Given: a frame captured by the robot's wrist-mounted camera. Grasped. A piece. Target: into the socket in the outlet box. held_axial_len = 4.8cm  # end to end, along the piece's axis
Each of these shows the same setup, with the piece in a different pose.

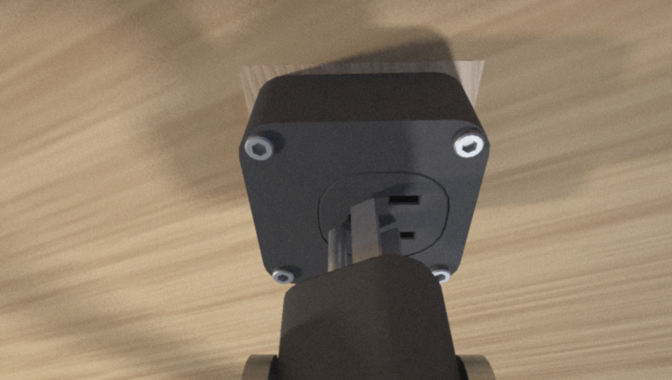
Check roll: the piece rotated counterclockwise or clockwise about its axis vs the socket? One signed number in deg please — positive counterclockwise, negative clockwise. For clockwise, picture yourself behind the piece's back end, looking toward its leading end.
+29.4
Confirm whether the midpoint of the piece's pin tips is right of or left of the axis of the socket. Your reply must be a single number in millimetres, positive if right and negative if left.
-6
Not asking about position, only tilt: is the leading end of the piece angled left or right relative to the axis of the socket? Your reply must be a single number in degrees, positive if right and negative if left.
-0.5
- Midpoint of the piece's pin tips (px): x=357, y=224

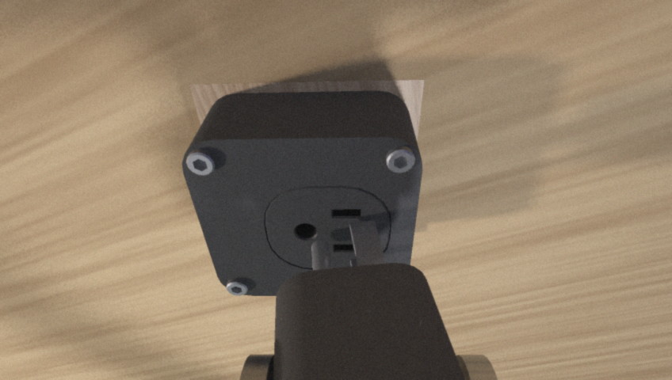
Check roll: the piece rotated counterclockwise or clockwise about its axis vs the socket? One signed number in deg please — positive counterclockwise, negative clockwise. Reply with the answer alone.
0.0
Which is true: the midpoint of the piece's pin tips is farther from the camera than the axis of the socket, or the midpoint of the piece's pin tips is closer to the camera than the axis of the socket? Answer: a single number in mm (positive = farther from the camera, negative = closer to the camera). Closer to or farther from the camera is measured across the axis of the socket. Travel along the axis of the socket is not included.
+2
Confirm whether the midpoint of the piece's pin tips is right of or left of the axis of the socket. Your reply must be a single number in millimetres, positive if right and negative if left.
+4
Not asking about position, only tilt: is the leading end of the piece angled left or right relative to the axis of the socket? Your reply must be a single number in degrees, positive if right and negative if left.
-6.6
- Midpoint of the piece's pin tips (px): x=342, y=243

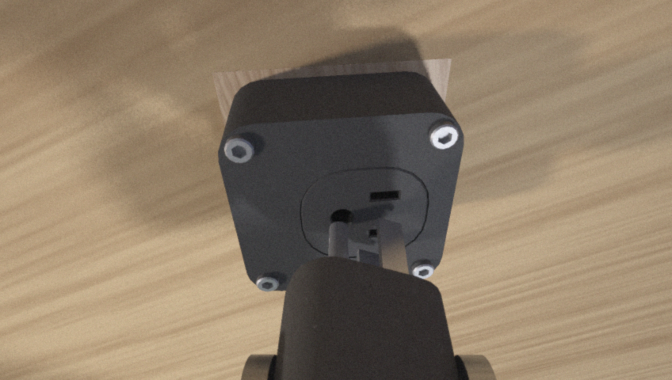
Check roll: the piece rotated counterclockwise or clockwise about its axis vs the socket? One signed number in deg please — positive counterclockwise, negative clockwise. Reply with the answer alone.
-22.0
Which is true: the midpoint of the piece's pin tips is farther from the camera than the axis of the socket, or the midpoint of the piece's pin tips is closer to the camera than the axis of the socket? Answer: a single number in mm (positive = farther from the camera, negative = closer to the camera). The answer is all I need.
+3
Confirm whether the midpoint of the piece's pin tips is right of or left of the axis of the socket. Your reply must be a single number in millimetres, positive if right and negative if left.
-2
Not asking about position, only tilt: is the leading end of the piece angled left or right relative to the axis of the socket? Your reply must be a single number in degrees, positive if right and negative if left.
+5.9
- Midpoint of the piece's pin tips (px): x=360, y=232

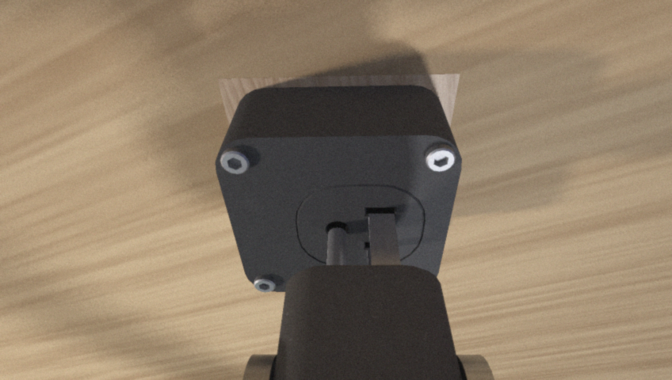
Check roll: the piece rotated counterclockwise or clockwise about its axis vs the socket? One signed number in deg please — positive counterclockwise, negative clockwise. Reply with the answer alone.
0.0
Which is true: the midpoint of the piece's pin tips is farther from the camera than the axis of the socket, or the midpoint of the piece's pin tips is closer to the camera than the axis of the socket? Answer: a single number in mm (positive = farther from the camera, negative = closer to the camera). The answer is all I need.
0
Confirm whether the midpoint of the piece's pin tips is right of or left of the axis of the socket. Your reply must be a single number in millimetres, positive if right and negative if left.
0
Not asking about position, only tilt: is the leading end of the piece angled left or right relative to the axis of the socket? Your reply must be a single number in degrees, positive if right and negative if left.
0.0
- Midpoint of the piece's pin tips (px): x=360, y=232

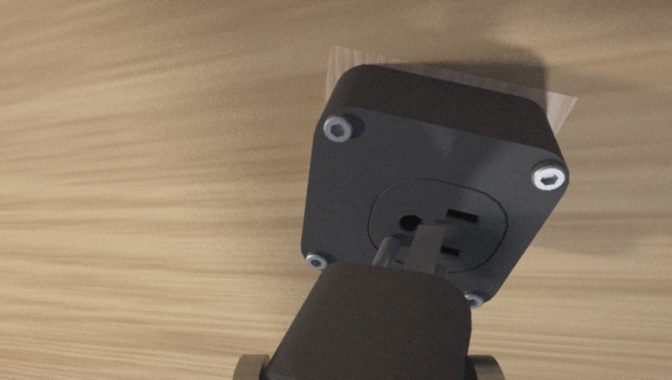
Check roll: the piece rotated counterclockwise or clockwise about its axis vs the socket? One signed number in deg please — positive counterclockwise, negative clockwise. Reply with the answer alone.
+21.5
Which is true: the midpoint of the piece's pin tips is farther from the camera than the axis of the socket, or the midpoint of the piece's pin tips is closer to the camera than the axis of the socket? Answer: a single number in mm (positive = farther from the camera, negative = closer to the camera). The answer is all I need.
+4
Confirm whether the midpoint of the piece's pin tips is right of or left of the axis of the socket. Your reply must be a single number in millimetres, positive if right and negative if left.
-5
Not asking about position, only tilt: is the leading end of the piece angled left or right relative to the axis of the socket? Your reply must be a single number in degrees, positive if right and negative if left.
+11.0
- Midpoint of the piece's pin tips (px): x=414, y=244

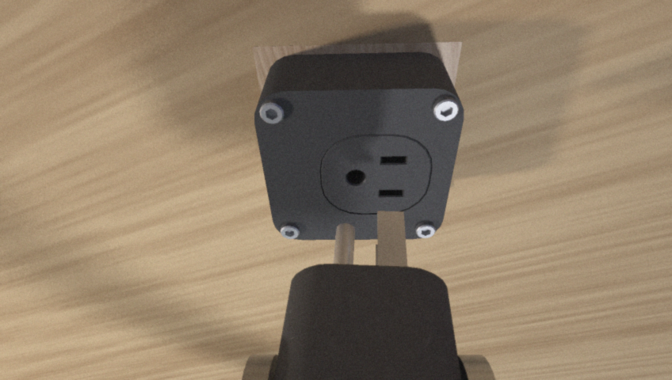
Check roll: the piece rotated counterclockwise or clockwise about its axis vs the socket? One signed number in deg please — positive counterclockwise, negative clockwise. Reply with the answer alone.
0.0
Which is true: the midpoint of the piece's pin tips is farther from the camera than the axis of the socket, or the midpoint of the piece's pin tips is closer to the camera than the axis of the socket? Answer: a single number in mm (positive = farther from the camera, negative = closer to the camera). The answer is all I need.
-2
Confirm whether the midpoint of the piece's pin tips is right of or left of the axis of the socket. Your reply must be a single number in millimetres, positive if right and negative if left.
-3
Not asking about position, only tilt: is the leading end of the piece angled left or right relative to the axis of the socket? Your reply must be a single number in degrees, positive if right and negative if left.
+3.4
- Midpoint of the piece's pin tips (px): x=368, y=228

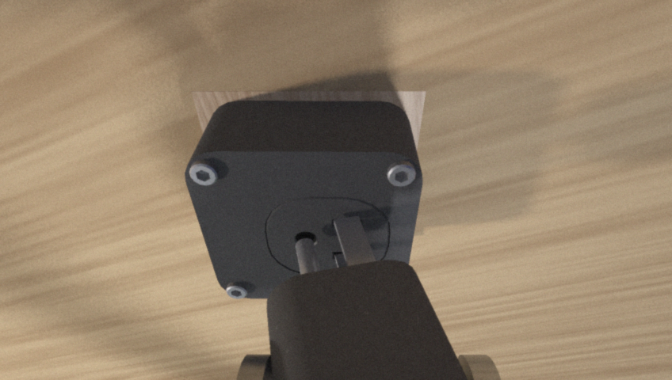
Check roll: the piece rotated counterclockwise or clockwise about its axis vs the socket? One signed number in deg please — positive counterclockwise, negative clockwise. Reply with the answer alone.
+0.3
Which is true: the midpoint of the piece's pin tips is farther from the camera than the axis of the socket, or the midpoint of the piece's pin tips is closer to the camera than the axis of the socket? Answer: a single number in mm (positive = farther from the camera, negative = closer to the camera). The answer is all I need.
-2
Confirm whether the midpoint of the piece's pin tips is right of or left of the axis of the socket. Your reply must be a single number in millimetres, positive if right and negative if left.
0
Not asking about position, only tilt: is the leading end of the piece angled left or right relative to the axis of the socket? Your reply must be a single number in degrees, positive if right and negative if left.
-12.8
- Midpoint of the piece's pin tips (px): x=326, y=240

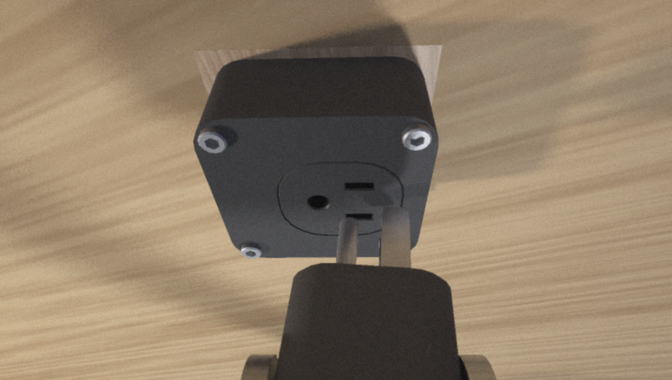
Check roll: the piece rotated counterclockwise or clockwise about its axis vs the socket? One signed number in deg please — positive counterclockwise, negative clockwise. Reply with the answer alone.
0.0
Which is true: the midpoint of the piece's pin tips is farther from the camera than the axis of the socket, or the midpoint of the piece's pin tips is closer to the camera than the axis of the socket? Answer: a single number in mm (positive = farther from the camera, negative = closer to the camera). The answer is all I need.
-1
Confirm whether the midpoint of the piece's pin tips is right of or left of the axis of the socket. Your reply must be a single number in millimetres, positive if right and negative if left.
+8
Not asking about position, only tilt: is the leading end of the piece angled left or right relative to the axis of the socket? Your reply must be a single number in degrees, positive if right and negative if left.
+4.6
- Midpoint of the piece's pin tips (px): x=372, y=223
